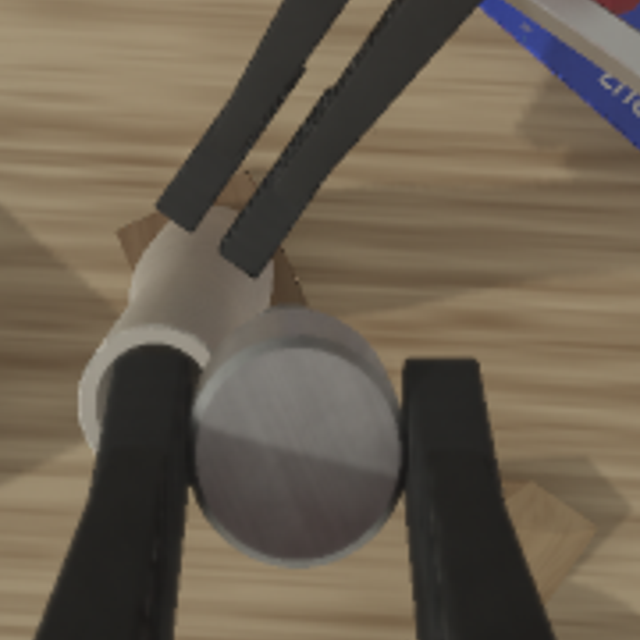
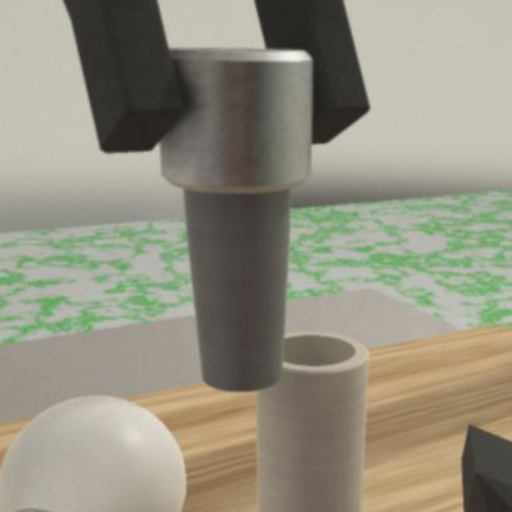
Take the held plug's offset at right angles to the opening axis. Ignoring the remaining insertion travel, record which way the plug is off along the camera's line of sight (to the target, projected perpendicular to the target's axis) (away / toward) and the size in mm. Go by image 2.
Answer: Toward, 14.4 mm
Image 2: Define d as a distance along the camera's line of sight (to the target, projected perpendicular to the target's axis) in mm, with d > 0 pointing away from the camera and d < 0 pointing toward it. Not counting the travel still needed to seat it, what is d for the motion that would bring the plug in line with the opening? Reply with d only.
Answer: 14.4
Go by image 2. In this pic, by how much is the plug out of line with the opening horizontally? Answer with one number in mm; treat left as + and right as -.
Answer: +11.4 mm
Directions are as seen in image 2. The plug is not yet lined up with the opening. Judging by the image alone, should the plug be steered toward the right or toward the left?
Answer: Toward the right
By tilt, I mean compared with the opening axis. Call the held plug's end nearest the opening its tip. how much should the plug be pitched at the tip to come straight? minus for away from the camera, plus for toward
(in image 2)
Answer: +2°
